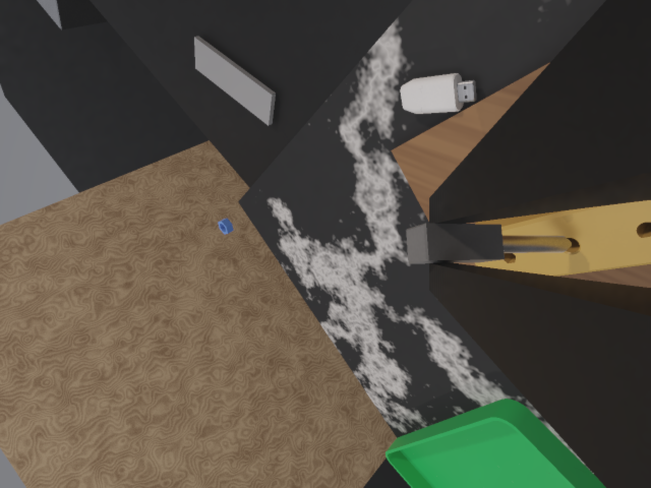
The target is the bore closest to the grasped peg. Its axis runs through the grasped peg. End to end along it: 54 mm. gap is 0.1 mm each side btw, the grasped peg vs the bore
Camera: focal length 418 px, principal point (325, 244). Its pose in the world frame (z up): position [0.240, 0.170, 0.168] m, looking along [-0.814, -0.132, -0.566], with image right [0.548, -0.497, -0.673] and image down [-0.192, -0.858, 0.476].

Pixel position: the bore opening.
(569, 245)
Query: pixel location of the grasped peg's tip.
(568, 244)
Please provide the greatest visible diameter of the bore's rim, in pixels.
19 px
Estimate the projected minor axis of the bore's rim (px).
14 px
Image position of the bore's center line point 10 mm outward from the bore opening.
(558, 261)
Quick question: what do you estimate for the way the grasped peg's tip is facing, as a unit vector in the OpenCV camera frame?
[0.94, 0.00, 0.33]
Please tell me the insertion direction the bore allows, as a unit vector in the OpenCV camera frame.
[0.67, -0.48, 0.57]
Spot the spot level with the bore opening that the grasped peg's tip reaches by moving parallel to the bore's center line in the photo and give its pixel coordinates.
(572, 238)
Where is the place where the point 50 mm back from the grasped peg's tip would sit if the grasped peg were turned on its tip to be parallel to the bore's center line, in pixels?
(497, 342)
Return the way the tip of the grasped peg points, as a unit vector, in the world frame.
[0.24, -0.51, -0.82]
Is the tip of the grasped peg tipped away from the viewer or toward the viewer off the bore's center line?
Away
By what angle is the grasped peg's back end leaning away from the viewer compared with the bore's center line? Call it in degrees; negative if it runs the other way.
-10
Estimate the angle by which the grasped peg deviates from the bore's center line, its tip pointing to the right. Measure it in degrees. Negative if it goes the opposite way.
+33
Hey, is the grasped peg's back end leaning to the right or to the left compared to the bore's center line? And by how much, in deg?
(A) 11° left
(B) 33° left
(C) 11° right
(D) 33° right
B
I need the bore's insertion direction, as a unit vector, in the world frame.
[0.00, 0.00, -1.00]
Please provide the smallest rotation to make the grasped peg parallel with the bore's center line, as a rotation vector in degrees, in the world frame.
[31, 15, 0]
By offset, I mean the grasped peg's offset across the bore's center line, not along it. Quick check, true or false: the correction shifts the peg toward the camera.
False
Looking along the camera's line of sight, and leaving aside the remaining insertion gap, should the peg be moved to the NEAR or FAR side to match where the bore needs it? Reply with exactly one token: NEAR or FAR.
FAR
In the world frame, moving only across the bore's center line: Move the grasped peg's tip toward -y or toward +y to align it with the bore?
-y
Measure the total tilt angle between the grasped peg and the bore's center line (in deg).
35°
